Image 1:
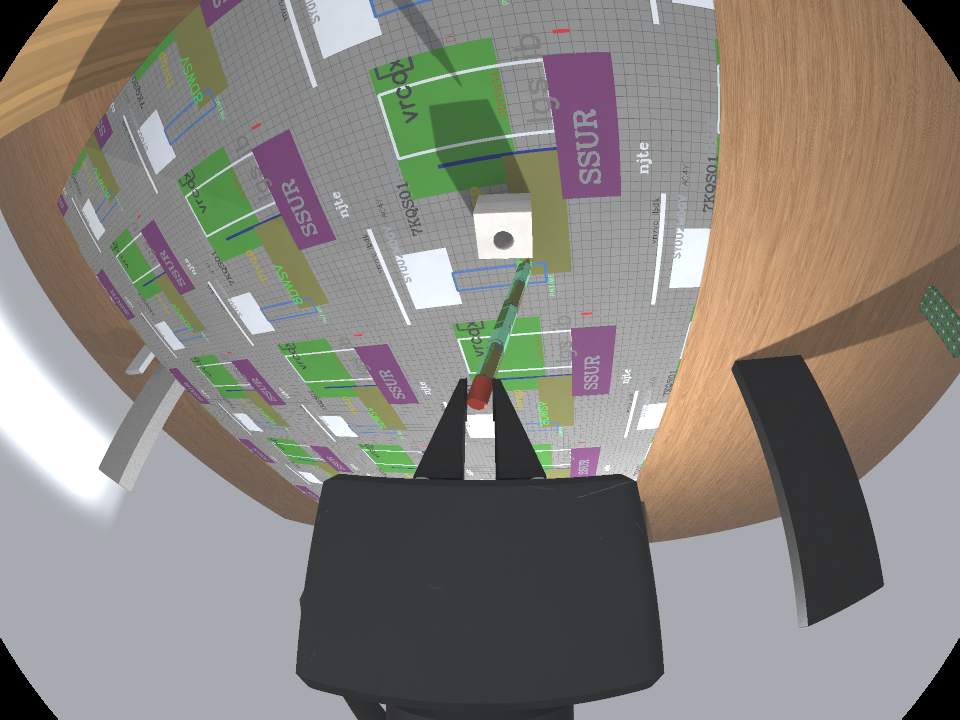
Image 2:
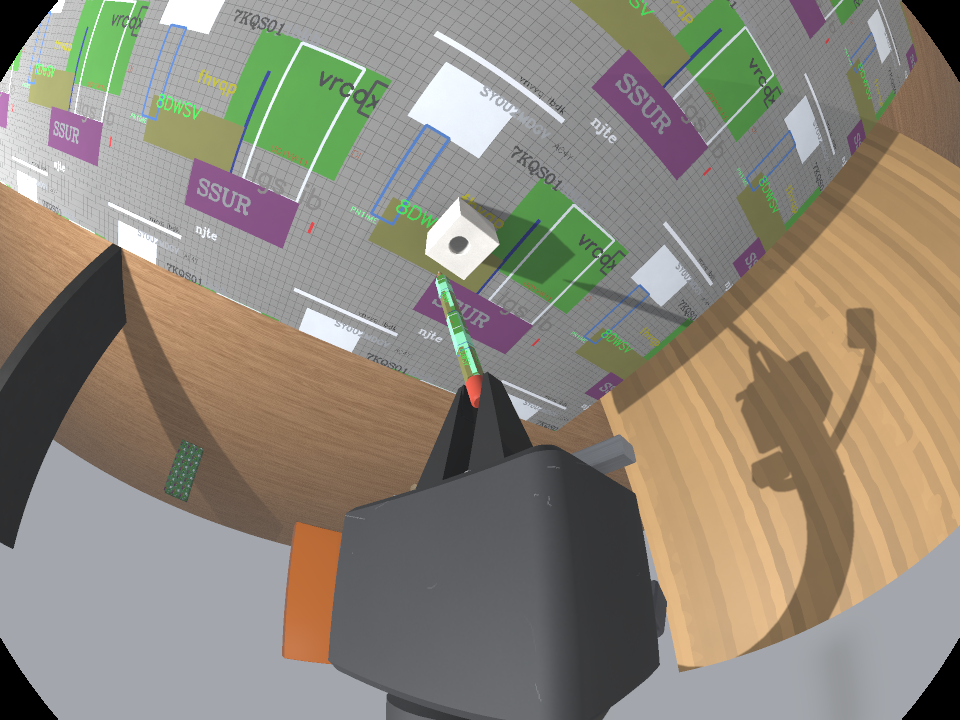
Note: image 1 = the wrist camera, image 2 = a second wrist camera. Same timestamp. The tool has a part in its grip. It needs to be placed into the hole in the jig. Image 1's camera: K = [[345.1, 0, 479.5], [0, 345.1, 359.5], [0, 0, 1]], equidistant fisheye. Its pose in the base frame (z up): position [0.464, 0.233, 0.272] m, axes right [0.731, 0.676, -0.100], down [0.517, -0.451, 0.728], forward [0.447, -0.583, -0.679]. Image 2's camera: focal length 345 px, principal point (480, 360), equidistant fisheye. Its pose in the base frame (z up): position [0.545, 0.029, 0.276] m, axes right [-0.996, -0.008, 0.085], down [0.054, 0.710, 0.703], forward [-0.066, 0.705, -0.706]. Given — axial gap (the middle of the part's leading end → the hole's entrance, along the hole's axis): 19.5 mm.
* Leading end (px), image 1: (528, 258)
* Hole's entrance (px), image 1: (503, 240)
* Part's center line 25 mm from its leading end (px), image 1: (522, 275)
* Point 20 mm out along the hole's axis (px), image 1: (501, 253)
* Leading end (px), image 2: (439, 272)
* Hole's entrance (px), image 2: (459, 245)
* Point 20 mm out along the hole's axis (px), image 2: (460, 258)
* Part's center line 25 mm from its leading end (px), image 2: (444, 287)
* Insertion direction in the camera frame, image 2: [-0.09, -0.70, 0.71]
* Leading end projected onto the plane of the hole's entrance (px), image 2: (439, 259)
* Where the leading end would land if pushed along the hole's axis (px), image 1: (528, 245)

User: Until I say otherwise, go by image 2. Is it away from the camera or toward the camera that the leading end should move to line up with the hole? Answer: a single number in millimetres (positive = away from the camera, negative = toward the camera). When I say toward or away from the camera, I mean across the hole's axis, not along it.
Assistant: -11

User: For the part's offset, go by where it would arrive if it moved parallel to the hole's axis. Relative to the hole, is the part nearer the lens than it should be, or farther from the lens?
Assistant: Farther

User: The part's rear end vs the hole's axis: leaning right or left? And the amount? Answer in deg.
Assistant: 8° right

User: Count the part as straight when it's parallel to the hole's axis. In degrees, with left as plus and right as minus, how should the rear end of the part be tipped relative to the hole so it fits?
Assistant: +8°

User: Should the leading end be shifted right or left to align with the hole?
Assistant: Right

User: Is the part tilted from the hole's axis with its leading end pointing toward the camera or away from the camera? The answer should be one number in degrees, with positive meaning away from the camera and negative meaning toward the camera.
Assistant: 6

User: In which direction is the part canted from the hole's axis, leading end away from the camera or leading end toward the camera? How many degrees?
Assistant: 6° away

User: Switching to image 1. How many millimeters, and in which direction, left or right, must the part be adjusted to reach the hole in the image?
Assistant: 18 mm, left

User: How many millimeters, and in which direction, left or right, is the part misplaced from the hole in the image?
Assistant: 18 mm, right
